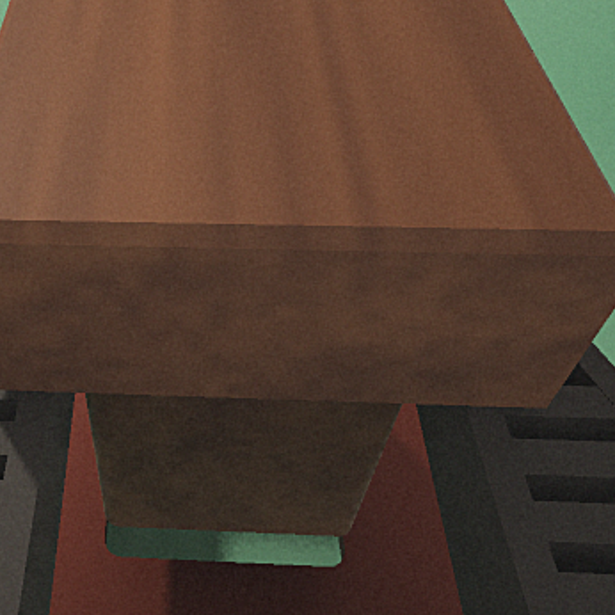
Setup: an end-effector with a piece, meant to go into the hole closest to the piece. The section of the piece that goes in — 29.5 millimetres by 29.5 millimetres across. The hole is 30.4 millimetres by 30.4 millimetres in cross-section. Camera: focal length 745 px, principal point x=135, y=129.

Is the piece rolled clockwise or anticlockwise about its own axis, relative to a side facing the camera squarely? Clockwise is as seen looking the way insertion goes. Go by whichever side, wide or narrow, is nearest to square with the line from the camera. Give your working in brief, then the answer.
Across its tip, its midline runs from x=122, y=413 to x=325, y=420
Square to the camera, that would run from x=123, y=402 to x=326, y=431
So it's rolled about 7° anticlockwise
=> anticlockwise
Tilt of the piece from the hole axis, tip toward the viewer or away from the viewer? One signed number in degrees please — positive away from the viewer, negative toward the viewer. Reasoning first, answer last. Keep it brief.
Tip at x=222, y=416
50 mm back along its center line: x=246, y=146
If it were straight, that would be at x=244, y=143
The difference has a component of 3.1 px toward the viewer
At about 7.64 px/mm, that's 3.1 / 7.64 = 0.4 mm
Its top leans asin(0.4 / 50) = 0° that way
=> 0
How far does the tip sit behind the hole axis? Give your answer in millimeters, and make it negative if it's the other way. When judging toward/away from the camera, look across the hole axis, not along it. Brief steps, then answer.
Tip at x=222, y=416, hole at x=220, y=442
Gap along the axis ≈ 7.0 mm
Pushed straight in, it lands at x=220, y=441
Its miss has a component of 1.2 px away from the viewer
Scale that way ≈ 6.94 px/mm
Offset = 1.2 / 6.94 = 0.2 mm
=> 0.2
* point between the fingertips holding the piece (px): x=234, y=179
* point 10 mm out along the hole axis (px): x=222, y=407
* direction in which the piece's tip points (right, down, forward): [0.04, 0.74, 0.67]
